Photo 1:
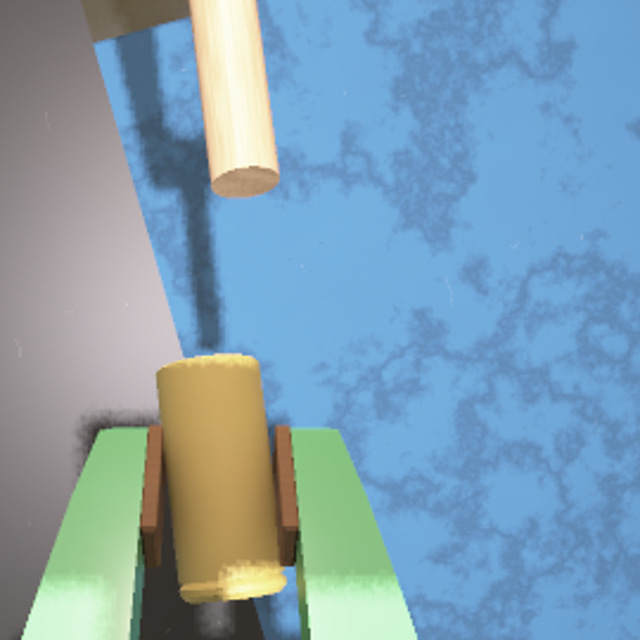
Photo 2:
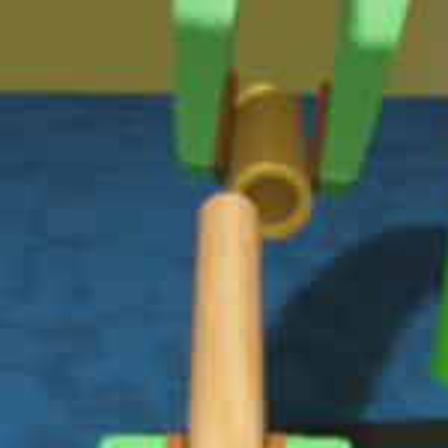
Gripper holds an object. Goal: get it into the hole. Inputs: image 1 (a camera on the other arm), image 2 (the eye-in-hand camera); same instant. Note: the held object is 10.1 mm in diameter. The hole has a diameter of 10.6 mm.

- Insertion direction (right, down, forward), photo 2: [0.00, -0.71, 0.71]
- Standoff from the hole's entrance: 24.1 mm
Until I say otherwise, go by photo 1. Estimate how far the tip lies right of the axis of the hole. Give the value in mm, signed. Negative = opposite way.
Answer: 9.1
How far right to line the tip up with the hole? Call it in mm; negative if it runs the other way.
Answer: -9.1
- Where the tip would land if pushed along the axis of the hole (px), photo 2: (229, 149)
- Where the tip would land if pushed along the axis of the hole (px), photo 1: (266, 343)
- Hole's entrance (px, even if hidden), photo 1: (207, 367)
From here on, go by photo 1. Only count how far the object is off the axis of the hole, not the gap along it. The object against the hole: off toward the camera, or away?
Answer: toward the camera
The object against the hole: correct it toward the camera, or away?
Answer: away
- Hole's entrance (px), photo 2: (270, 204)
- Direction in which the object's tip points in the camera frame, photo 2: [0.00, -0.71, 0.71]
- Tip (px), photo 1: (245, 183)
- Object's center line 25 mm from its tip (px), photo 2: (227, 310)
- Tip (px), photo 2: (228, 220)
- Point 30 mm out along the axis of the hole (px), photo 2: (274, 297)
